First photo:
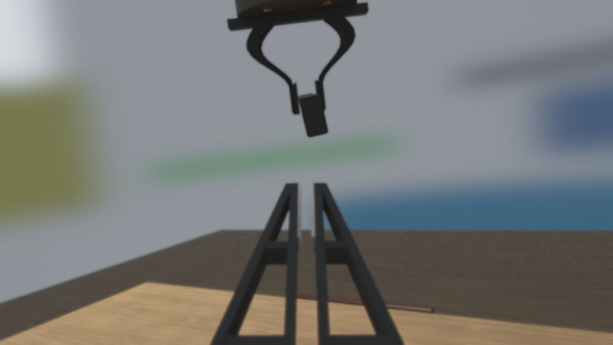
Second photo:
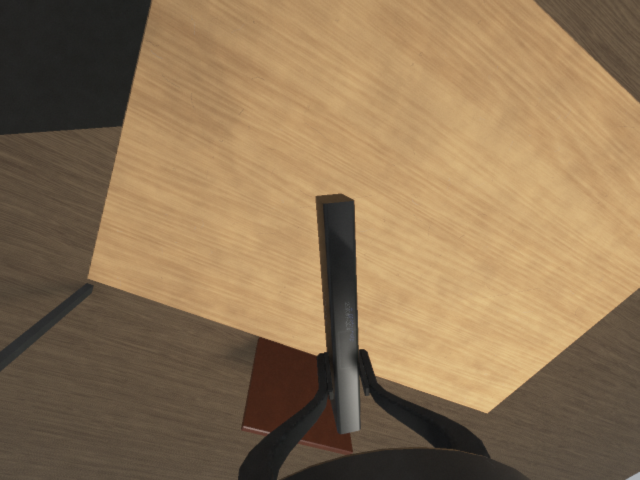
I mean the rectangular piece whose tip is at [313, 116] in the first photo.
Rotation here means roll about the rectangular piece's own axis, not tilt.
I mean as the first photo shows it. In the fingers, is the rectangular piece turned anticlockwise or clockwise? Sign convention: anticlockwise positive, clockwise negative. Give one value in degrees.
6
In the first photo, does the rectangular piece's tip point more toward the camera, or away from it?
Toward
